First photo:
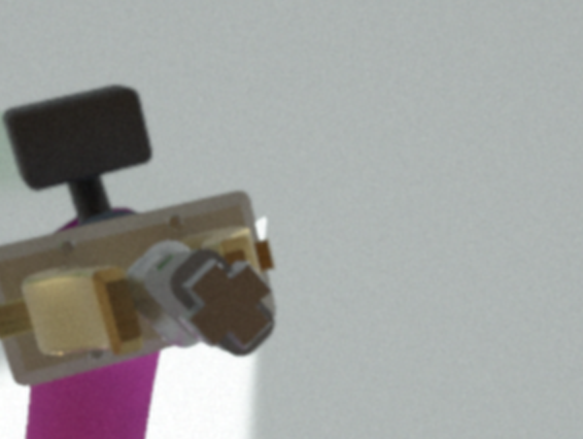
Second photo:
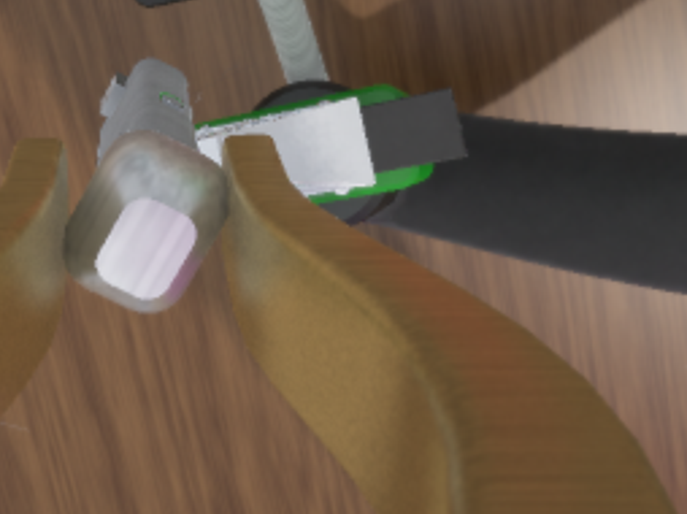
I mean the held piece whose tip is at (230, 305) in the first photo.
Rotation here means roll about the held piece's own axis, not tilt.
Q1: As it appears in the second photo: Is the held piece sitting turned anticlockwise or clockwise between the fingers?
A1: Clockwise
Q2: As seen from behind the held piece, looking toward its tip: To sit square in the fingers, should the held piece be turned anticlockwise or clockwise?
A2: Anticlockwise
